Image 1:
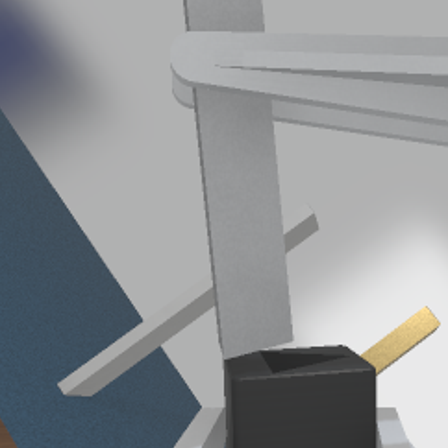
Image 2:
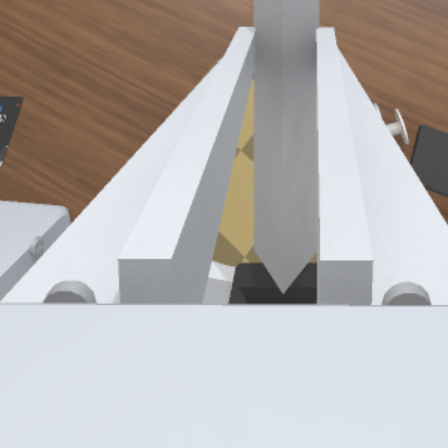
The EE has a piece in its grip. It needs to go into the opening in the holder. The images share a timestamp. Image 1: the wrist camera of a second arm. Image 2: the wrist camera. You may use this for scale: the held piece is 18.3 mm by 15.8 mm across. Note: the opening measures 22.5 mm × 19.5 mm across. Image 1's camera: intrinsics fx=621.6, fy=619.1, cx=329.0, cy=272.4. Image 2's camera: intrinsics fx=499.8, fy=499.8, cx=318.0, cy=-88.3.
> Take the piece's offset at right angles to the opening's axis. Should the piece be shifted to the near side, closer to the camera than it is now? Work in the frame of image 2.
Yes

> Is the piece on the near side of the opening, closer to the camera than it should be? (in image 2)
No

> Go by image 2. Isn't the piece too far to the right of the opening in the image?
Yes

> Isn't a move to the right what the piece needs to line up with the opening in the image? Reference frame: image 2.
No

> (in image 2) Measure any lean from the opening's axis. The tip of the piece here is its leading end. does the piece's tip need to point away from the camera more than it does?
yes
